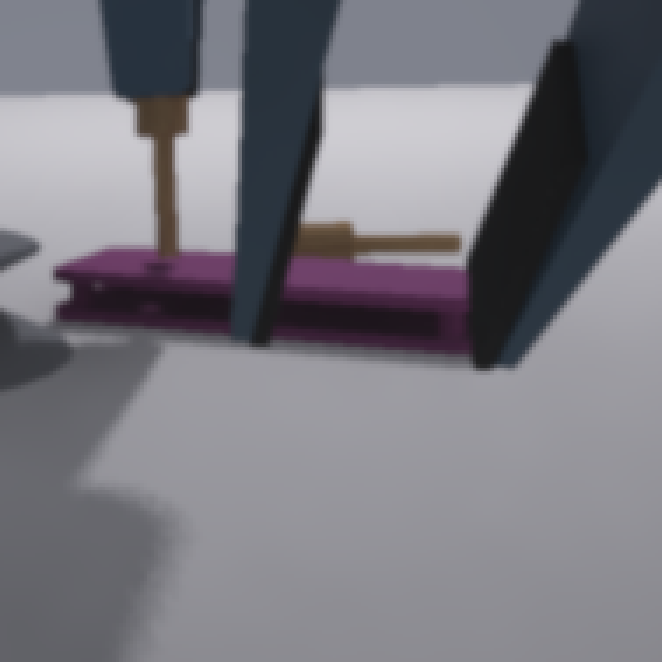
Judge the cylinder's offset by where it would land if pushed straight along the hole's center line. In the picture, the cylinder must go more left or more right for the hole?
More left

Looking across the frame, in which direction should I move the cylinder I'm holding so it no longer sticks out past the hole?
To the left.
